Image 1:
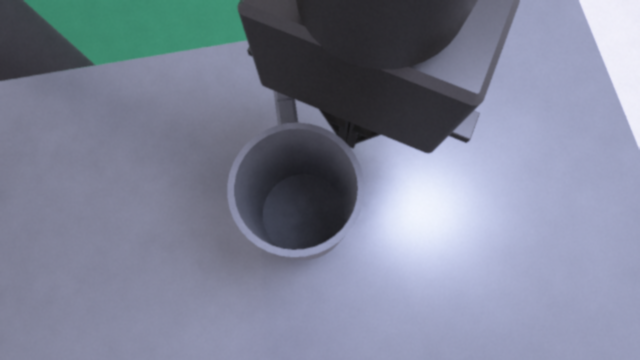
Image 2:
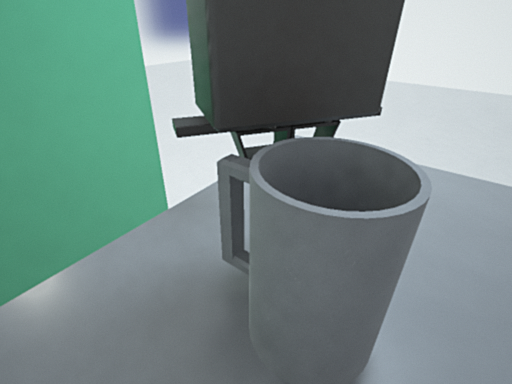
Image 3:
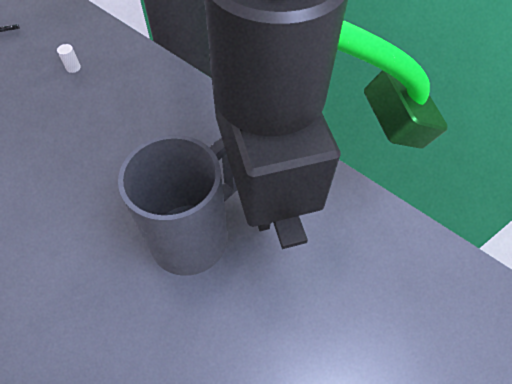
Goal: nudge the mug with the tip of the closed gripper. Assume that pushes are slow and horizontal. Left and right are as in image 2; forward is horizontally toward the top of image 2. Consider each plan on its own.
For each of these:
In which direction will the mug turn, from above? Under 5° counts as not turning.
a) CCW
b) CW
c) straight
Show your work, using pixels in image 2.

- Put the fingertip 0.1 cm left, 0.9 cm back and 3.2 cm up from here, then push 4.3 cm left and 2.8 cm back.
Center of mass: (307, 263)
Path: (277, 211) to (209, 236)
Looking along the push, its line passes 5.1 cm right of the center of mass.
Pushing on the right turns it counterclockwise.
Answer: a

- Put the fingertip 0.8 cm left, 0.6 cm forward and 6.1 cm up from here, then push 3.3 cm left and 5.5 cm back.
Center of mass: (307, 263)
Path: (269, 162) to (210, 207)
Looking along the push, its line passes 5.1 cm right of the center of mass.
Pushing on the right turns it counterclockwise.
Answer: a
